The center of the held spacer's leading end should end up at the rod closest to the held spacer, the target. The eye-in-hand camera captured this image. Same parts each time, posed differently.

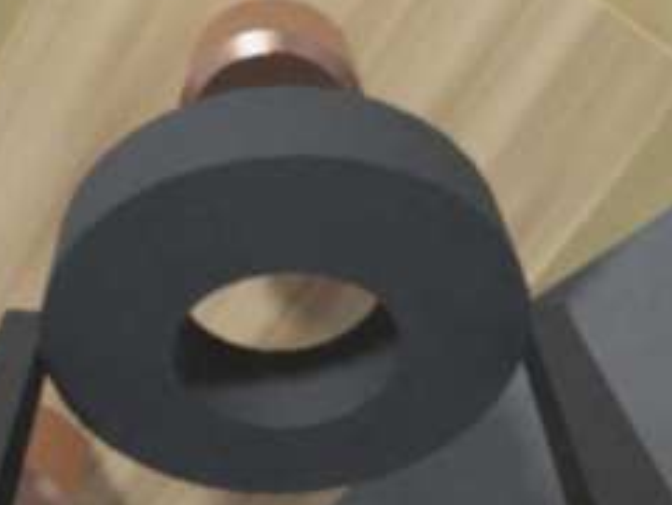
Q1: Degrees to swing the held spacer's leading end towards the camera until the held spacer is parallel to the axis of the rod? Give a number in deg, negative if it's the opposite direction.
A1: -9

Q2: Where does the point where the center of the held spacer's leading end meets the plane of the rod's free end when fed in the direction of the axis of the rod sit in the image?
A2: [281, 259]

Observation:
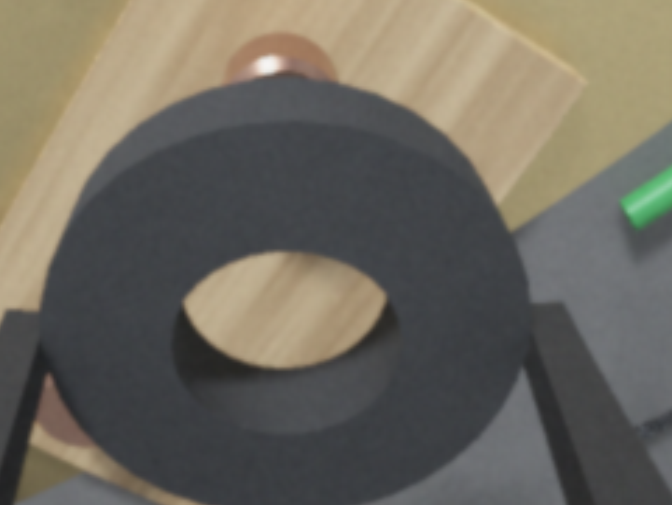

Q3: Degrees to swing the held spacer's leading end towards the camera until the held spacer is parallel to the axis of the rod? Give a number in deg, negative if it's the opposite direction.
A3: 0

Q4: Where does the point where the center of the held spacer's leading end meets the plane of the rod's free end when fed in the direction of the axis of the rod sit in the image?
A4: [279, 122]

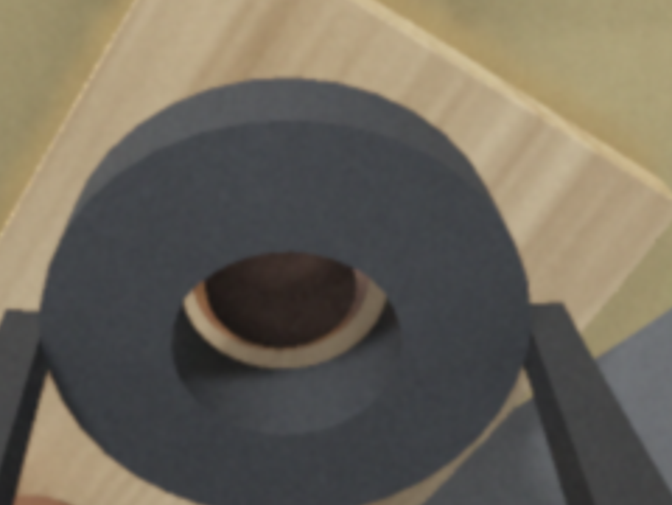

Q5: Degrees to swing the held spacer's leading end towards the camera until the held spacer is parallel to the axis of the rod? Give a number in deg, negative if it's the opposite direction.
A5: 0

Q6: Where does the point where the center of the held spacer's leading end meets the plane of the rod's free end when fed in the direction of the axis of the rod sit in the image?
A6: [284, 274]

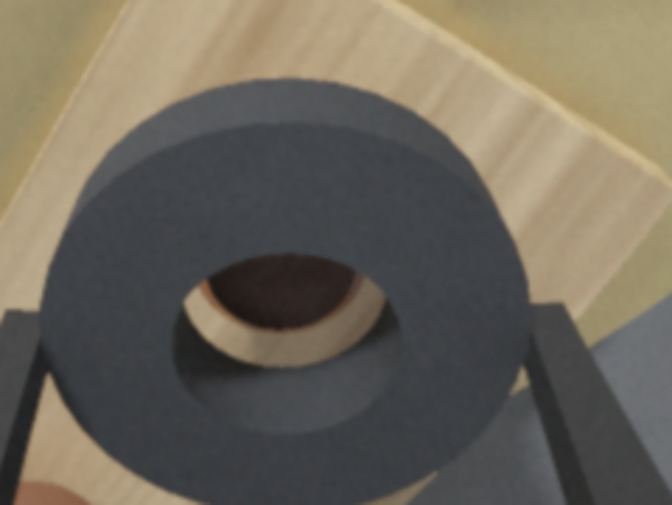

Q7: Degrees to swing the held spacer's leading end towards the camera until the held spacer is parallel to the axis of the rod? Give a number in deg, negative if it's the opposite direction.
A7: 0

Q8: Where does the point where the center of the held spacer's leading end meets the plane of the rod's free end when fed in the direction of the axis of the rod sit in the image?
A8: [283, 265]

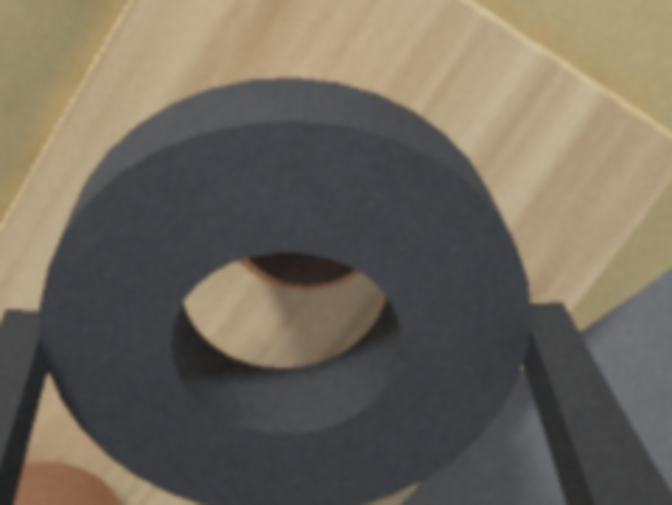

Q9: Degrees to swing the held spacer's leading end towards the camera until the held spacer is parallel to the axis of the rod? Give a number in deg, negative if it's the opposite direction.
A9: -1

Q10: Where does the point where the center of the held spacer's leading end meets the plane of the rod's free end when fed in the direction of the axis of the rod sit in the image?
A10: [282, 256]

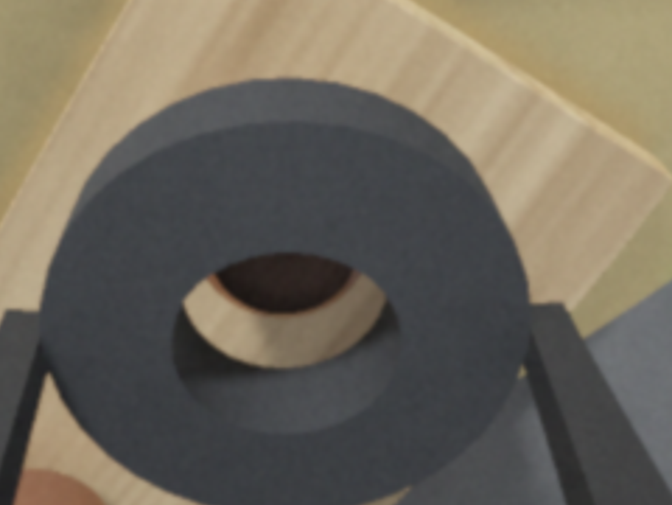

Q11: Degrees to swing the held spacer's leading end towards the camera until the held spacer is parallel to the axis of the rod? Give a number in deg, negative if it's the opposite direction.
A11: 0

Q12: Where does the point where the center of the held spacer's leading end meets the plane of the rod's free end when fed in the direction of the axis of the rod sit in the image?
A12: [283, 254]

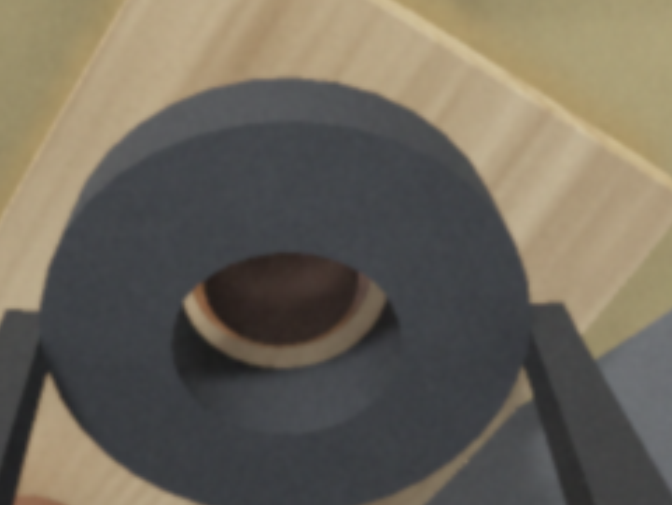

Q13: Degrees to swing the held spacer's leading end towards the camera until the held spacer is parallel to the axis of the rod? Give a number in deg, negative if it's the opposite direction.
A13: 0

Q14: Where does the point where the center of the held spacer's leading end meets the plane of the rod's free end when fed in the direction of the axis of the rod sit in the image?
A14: [284, 283]

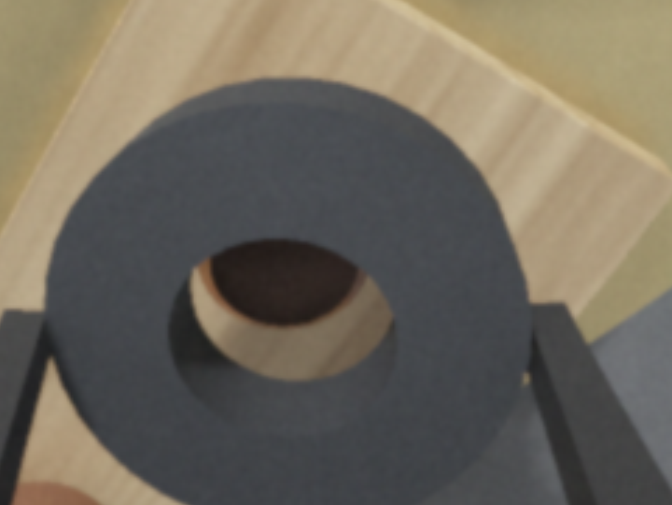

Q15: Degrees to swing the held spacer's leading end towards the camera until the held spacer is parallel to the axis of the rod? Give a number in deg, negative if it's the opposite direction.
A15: 8

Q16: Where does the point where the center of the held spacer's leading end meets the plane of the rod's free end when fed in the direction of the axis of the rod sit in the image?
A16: [291, 268]
